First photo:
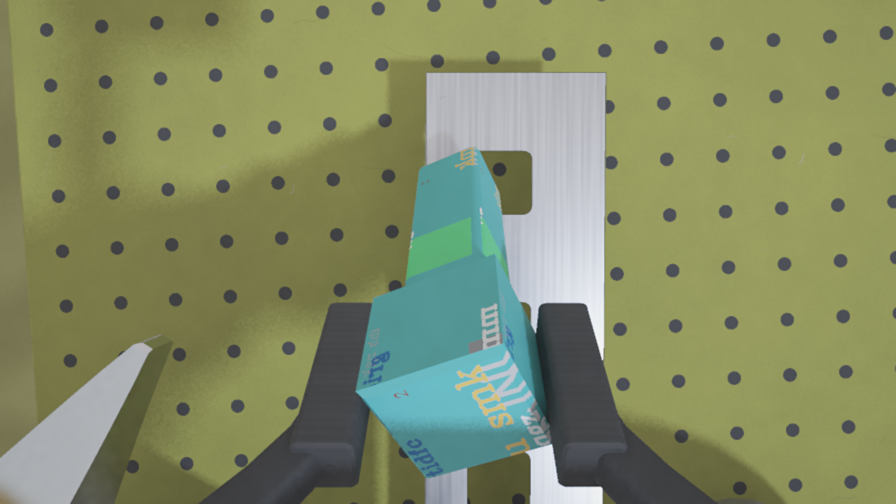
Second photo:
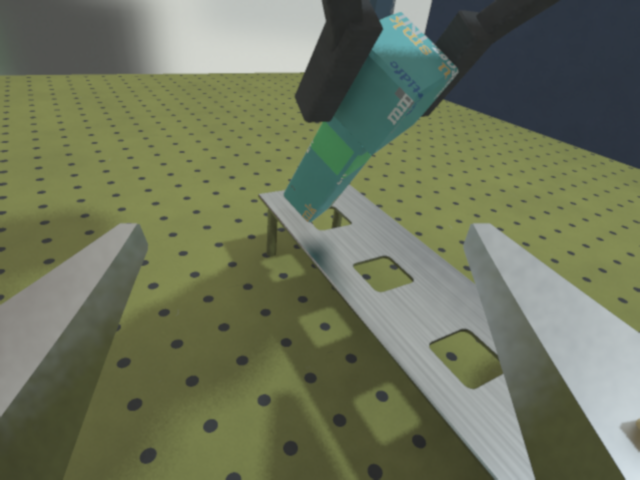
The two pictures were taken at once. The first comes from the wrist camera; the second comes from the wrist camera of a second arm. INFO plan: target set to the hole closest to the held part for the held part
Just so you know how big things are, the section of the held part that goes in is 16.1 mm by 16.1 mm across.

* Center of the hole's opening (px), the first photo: (500, 182)
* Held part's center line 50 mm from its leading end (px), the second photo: (365, 115)
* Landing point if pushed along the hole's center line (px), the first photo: (460, 187)

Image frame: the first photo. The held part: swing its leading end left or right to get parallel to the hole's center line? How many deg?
0°

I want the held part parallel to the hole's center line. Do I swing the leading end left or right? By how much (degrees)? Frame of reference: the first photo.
0°

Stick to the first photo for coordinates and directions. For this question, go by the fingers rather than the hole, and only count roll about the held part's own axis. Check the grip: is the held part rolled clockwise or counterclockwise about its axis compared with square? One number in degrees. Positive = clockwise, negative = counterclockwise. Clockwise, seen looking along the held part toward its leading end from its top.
-24
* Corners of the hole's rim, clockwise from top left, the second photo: (300, 211), (333, 205), (354, 224), (319, 231)
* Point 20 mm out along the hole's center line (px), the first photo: (505, 175)
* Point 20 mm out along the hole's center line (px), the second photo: (332, 175)
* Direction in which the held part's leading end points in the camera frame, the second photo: [-0.36, 0.41, 0.84]
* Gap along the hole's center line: 11.6 mm
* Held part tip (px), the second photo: (308, 199)

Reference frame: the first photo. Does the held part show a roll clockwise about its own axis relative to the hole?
No

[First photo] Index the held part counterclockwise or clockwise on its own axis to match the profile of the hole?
Clockwise
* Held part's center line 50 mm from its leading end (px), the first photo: (460, 316)

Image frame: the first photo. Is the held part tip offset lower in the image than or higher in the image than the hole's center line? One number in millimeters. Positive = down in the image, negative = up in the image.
+1.2

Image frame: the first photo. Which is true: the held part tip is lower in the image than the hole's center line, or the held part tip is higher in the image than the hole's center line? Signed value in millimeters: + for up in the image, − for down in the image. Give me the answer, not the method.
-1.2

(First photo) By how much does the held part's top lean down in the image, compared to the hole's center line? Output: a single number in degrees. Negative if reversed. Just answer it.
+33
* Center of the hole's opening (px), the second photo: (326, 217)
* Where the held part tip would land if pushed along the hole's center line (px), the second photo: (306, 223)
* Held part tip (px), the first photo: (459, 183)

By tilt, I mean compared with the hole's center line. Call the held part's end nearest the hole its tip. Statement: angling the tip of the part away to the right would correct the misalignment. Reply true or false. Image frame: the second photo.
true

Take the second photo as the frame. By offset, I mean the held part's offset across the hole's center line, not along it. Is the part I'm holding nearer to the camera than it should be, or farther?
It's nearer than it should be.

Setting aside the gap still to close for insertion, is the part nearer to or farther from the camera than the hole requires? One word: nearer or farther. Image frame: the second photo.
nearer
